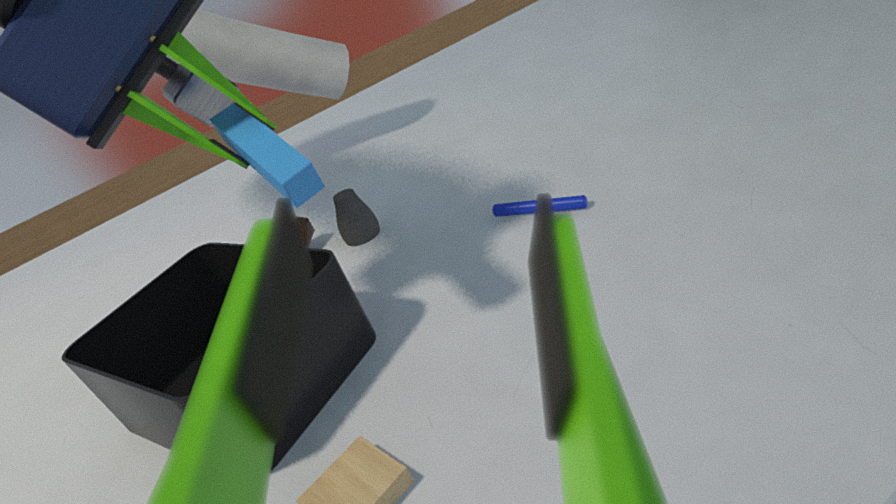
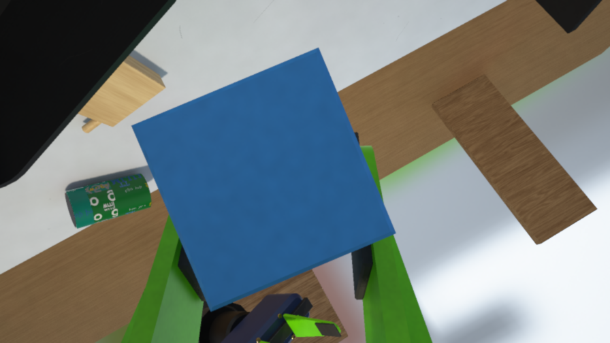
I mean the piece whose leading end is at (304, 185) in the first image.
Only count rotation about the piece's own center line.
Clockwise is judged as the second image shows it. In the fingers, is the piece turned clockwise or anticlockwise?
anticlockwise
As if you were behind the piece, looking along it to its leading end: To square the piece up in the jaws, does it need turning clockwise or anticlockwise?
clockwise
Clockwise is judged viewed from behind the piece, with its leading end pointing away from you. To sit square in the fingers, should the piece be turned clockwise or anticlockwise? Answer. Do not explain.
clockwise
